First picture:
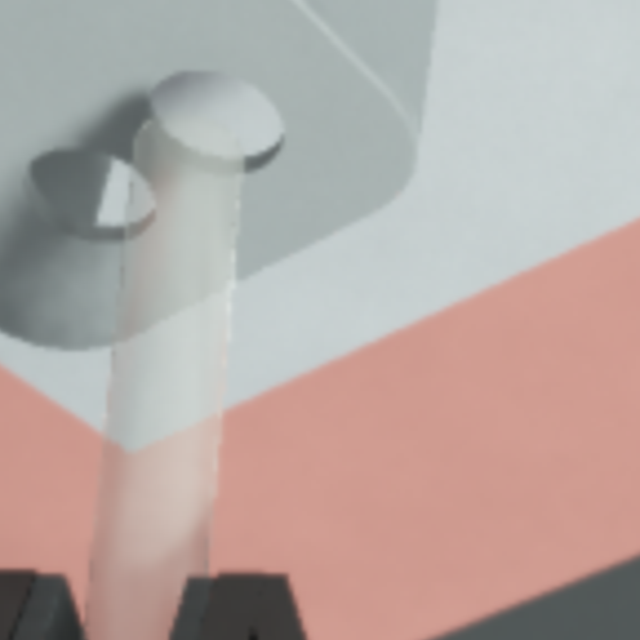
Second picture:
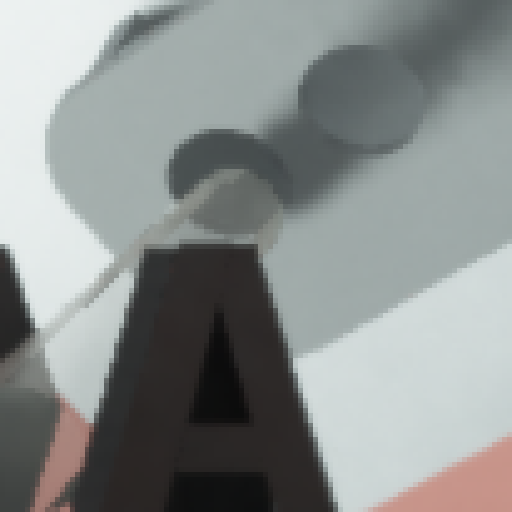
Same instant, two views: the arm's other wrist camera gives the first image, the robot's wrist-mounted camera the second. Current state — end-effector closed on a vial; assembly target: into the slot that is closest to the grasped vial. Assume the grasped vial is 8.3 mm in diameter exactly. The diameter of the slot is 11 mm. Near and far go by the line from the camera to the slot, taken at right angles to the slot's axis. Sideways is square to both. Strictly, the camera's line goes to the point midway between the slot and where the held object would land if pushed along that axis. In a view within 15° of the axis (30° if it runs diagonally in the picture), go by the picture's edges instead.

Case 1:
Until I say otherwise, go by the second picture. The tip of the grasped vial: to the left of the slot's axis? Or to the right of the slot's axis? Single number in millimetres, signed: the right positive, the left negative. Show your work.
Tip at (238, 213), slot at (229, 183)
Gap along the axis ≈ 3.0 mm
Pushed straight in, it lands at (244, 195)
Its miss has a component of 18.2 px to the right
Scale that way ≈ 11.53 px/mm
Offset = 18.2 / 11.53 = 1.6 mm
Answer: +1.6
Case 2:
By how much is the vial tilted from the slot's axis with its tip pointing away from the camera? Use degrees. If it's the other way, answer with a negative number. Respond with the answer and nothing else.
+17
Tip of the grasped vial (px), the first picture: (190, 138)
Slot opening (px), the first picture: (214, 124)
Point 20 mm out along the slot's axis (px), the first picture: (171, 310)
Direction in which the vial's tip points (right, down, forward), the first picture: [0.02, -0.96, 0.27]
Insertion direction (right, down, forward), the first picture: [0.03, -0.83, 0.56]
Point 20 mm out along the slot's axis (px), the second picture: (181, 312)
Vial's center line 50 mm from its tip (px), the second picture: (60, 403)
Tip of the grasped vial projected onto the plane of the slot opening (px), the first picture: (196, 112)
